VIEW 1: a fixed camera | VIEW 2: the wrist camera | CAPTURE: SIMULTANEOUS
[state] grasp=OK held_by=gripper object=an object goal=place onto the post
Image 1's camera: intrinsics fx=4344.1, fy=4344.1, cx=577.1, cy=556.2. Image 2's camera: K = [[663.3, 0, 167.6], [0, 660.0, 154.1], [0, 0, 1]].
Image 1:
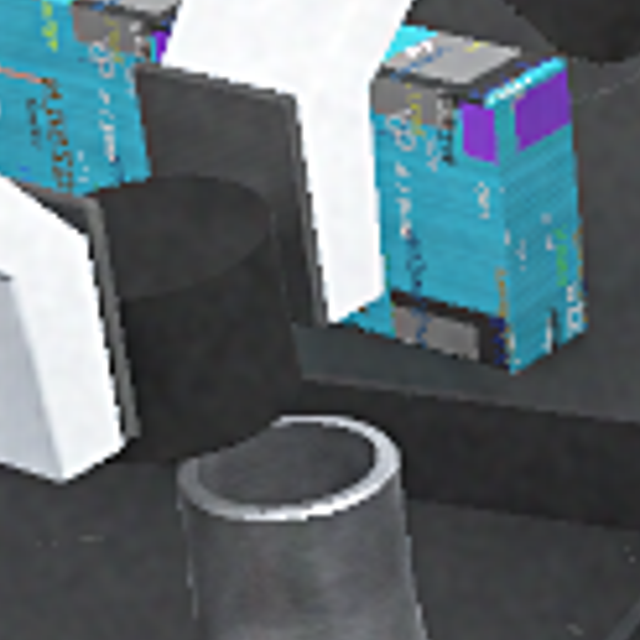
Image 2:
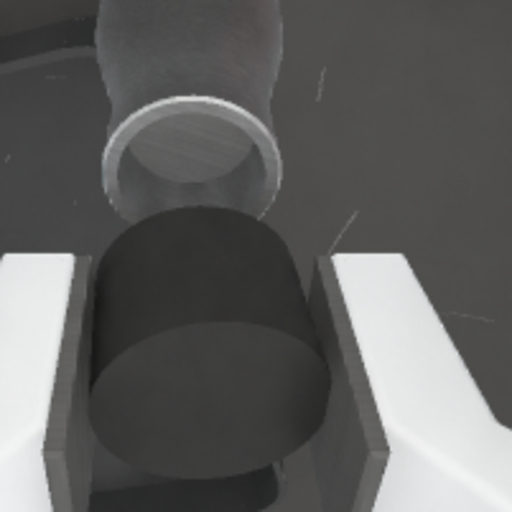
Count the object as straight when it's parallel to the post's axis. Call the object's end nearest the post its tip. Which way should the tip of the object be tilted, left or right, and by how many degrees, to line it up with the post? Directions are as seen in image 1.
Left, 3 degrees
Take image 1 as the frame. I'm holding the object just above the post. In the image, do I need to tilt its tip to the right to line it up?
No
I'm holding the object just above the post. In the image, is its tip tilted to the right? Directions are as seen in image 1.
Yes
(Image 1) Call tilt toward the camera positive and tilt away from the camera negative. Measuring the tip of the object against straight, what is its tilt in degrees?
-3°
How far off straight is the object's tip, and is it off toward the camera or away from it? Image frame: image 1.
3°, away from the camera
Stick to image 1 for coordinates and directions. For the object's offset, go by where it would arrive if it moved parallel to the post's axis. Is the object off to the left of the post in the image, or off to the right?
It's off to the left.
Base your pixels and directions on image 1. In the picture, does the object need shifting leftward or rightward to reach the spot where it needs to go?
It needs shifting rightward.
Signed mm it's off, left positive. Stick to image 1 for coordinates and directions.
11 mm
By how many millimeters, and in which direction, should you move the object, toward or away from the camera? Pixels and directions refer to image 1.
10 mm toward the camera
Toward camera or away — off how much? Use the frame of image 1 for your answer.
10 mm away from the camera.
